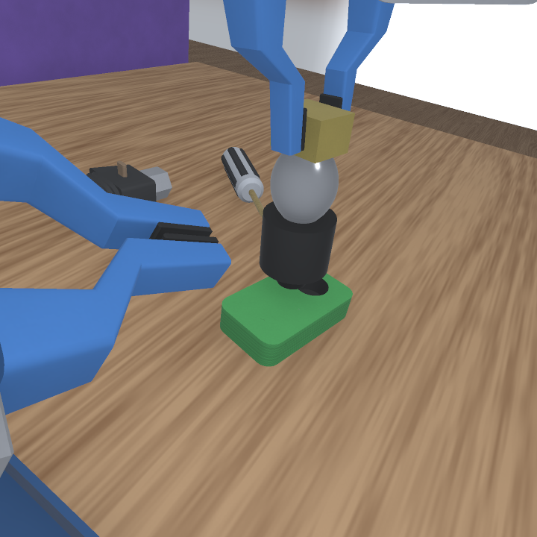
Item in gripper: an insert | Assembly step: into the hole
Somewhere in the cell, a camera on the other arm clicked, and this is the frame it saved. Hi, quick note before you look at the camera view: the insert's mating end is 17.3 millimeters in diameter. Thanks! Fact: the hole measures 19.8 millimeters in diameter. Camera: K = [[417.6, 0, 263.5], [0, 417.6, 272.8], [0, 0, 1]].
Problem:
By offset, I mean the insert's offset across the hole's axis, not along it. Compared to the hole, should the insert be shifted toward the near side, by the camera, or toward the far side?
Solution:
Toward the far side, 3.3 mm.
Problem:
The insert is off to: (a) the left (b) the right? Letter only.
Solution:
a
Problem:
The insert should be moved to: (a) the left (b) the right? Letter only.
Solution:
b
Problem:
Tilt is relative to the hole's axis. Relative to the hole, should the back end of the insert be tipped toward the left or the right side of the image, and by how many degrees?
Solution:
Toward the right side, 4 degrees
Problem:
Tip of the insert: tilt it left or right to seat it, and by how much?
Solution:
Left by 4°
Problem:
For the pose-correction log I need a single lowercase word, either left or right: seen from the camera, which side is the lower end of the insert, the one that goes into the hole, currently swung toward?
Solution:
right
